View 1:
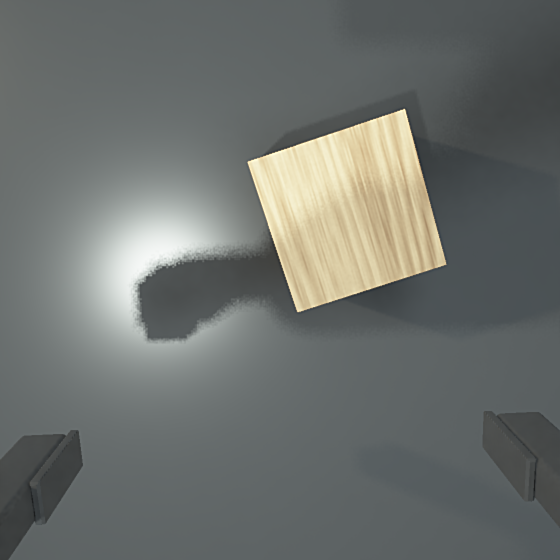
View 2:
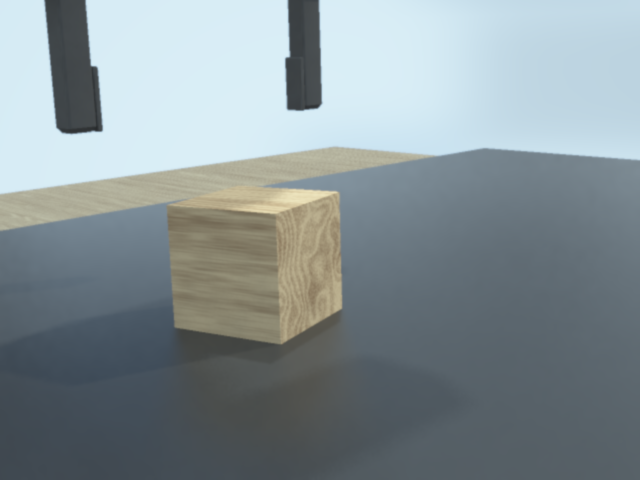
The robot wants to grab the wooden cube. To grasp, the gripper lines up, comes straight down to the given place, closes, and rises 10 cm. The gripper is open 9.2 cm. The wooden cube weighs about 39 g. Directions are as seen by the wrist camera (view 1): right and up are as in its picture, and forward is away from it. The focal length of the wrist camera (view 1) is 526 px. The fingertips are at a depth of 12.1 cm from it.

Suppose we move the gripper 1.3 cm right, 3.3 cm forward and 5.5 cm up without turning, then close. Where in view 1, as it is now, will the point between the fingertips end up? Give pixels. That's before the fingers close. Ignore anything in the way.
[327, 216]

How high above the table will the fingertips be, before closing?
1.9 cm

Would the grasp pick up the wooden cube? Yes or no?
Yes

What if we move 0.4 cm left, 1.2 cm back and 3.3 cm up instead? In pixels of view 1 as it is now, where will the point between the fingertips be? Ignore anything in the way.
[262, 293]
